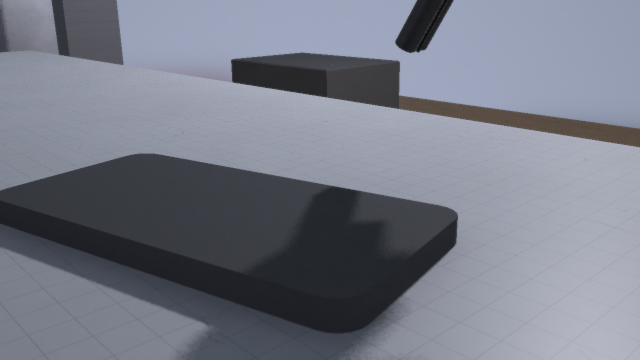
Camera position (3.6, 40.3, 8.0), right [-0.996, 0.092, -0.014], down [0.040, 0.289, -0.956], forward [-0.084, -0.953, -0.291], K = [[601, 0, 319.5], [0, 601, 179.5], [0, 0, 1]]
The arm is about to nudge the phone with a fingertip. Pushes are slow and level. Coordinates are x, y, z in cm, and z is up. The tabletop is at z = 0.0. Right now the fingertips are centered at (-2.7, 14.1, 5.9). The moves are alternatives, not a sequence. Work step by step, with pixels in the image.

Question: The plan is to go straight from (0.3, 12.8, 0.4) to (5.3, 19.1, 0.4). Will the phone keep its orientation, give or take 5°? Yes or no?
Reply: Center of mass: (211, 214)
Path: (337, 162) to (223, 211)
The line of the push goes through the center of mass.
That leaves almost no lever to turn it.
Answer: Yes

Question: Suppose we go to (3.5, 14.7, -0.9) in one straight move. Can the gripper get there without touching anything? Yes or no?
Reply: Path of the gripper's tip: (410, 46) to (273, 203)
Height above the table: 5.9 cm to -0.9 cm
After 7.7 cm, a finger hits the table at (303, 184).
Answer: No

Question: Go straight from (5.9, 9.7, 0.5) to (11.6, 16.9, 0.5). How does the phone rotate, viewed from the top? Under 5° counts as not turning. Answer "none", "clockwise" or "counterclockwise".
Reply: Center of mass: (211, 214)
Path: (224, 148) to (67, 197)
Looking along the push, its line passes 6.2 cm right of the center of mass.
Pushing on the right turns it counterclockwise.
Answer: counterclockwise

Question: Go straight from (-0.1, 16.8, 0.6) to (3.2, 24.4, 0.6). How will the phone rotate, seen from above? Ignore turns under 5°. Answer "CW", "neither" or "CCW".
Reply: Center of mass: (211, 214)
Path: (360, 184) to (286, 265)
Looking along the push, its line passes 4.3 cm left of the center of mass.
Pushing on the left turns it clockwise.
Answer: CW

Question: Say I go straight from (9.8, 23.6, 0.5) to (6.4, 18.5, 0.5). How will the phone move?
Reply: Center of mass: (211, 214)
Path: (61, 267) to (197, 205)
Looking along the push, its line passes 1.1 cm left of the center of mass.
Pushing on the left turns it clockwise.
Answer: It slides, and turns clockwise by about 20° (seen from above).
